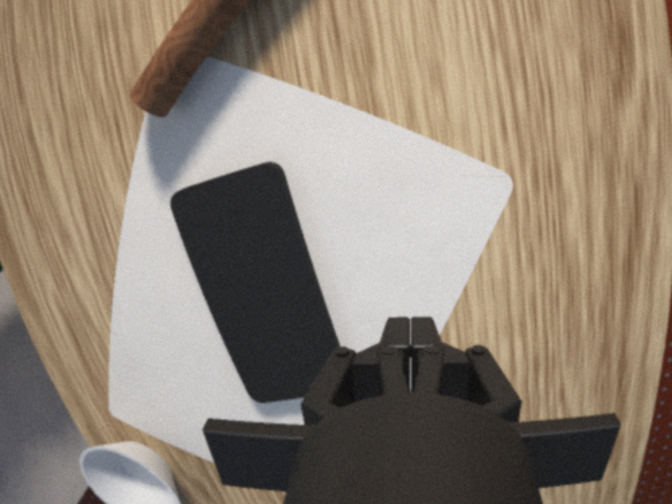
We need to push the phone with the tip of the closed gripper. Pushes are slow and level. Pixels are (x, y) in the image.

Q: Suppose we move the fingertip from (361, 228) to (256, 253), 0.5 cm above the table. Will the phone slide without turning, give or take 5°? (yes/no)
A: no
